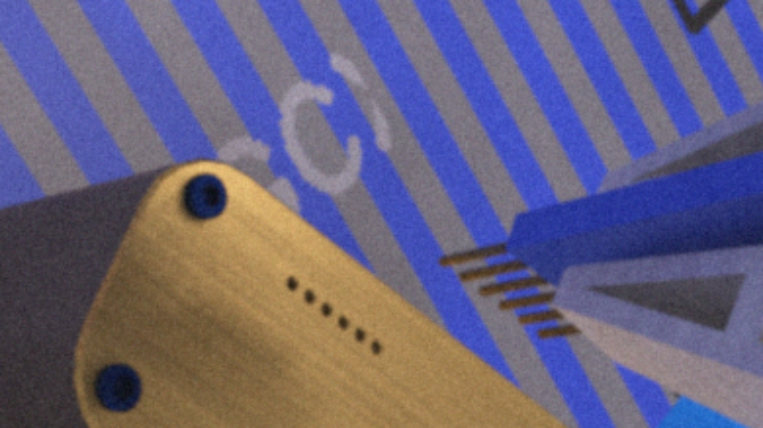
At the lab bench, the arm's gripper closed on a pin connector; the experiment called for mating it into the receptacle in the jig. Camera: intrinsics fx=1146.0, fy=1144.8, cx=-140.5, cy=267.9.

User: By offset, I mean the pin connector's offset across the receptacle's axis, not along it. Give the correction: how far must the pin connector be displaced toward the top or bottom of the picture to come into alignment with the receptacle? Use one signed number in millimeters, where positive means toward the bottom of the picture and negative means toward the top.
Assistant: +0.8 mm

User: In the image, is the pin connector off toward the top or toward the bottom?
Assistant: Top

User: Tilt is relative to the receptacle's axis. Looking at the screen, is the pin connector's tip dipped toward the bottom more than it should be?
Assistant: Yes

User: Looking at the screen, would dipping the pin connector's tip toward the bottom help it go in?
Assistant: No

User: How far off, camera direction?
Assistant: 1.9 mm too far from the camera.

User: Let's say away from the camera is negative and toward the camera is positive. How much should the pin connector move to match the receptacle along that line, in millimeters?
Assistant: +1.9 mm

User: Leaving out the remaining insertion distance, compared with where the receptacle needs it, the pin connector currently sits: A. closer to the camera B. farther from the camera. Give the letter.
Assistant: B
